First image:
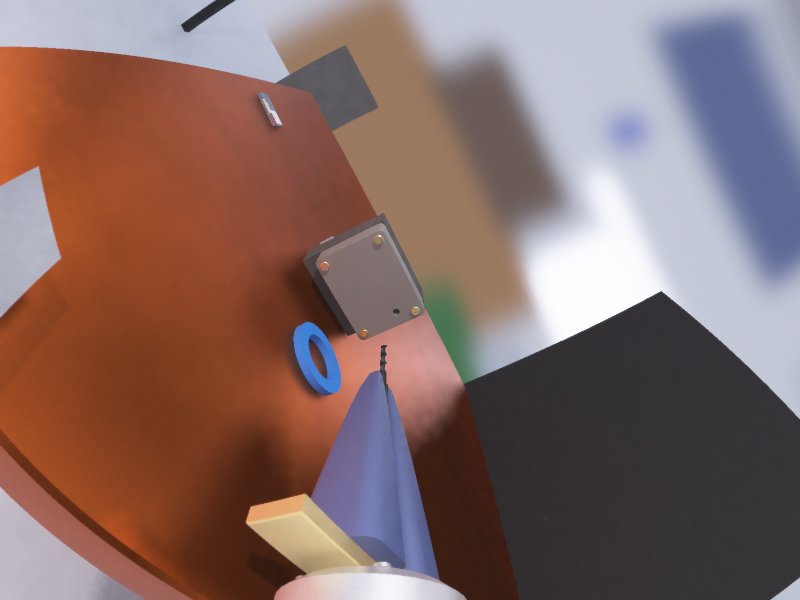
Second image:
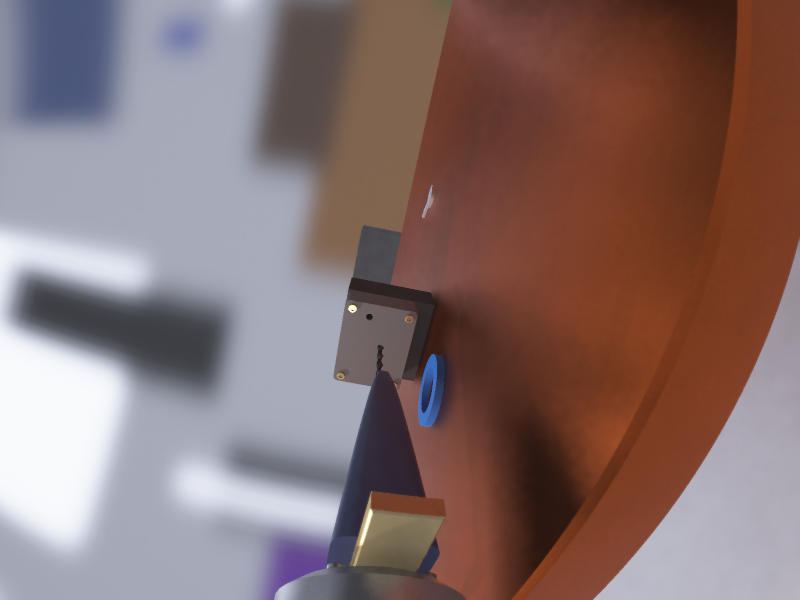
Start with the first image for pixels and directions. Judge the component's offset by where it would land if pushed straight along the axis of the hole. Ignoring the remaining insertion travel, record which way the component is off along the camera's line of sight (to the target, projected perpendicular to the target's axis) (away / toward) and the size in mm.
Away, 3.6 mm
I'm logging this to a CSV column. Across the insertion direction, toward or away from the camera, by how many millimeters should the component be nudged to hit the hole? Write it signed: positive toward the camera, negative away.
3.6
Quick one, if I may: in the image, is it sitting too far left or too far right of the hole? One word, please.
left
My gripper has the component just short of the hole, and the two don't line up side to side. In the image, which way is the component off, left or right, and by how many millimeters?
Left, 7.8 mm
